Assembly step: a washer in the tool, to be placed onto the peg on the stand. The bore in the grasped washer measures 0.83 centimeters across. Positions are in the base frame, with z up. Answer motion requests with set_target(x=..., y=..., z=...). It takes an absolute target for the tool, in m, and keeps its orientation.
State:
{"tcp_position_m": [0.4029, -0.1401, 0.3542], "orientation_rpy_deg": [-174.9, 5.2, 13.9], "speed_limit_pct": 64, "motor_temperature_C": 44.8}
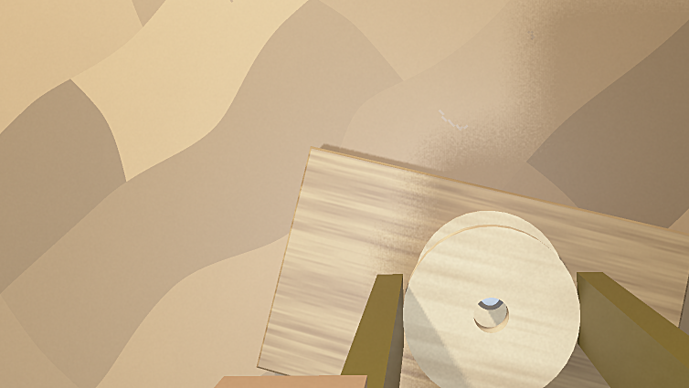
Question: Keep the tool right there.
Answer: set_target(x=0.4029, y=-0.1401, z=0.3542)
